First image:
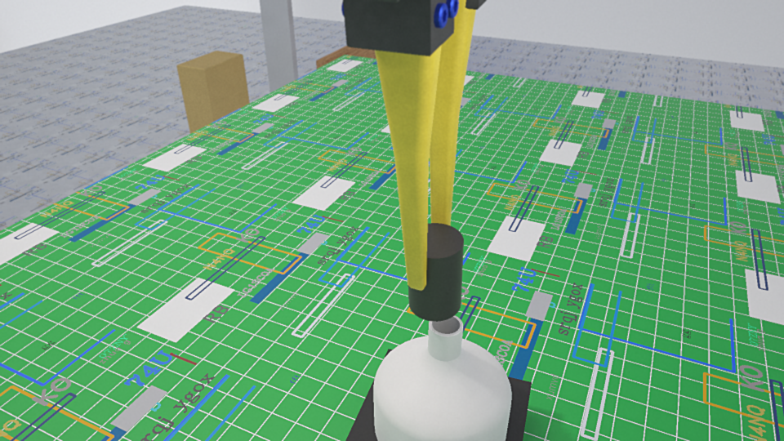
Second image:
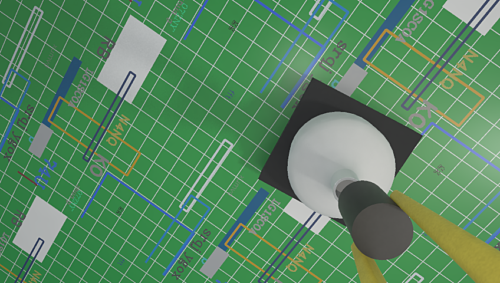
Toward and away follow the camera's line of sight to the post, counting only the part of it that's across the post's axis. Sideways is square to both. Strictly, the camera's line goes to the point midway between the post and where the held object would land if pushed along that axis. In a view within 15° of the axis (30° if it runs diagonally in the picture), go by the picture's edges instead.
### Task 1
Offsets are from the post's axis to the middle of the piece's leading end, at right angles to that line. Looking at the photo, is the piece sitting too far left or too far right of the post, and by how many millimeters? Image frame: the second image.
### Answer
Too far right, 4 mm

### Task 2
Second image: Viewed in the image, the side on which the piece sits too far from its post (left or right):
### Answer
Right

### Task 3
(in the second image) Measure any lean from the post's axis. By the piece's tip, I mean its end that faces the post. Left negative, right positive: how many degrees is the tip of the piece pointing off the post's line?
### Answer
-5°

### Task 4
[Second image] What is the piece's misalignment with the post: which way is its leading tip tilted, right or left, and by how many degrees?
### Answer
Left, 5 degrees

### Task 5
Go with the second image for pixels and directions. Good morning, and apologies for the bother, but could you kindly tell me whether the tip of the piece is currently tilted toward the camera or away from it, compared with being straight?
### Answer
Away

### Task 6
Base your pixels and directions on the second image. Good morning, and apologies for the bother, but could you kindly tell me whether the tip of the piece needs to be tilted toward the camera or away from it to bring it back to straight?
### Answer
Toward

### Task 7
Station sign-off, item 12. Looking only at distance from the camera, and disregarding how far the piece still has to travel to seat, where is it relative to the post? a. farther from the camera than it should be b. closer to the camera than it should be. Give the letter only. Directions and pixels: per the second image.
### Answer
a

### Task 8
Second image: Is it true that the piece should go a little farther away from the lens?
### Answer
No
